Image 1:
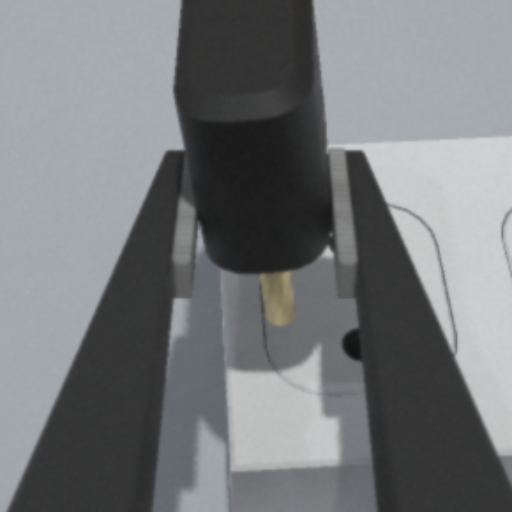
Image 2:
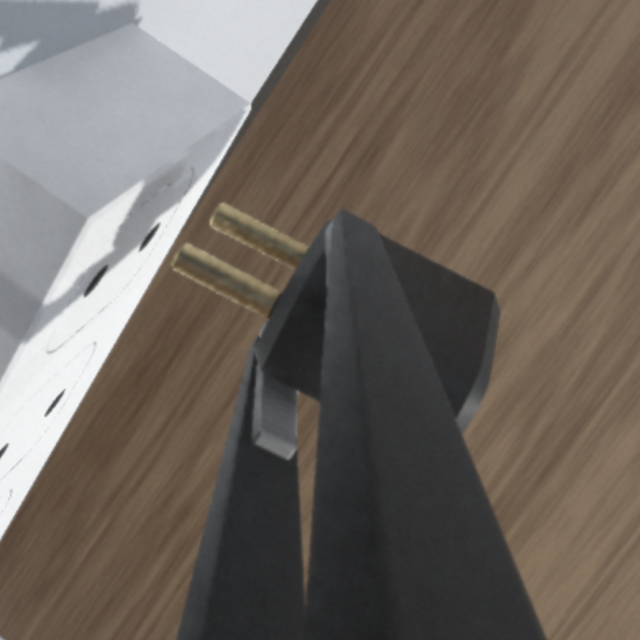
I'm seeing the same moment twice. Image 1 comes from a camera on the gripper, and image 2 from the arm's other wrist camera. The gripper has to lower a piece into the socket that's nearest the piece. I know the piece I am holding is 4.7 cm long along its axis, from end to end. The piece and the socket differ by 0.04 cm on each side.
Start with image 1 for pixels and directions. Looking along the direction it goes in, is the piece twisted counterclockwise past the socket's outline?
No.
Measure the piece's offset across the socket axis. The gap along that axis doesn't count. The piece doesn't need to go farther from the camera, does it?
Yes, it does.
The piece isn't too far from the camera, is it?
No, it isn't.
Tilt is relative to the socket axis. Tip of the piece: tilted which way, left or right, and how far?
7° to the right
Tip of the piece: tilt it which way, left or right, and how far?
7° to the left
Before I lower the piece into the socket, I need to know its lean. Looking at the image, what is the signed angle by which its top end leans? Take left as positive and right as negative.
7°
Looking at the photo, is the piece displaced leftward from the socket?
Yes
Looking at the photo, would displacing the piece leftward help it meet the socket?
No
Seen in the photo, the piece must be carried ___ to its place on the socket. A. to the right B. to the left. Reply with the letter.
A
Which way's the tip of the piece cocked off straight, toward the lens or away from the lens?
Toward
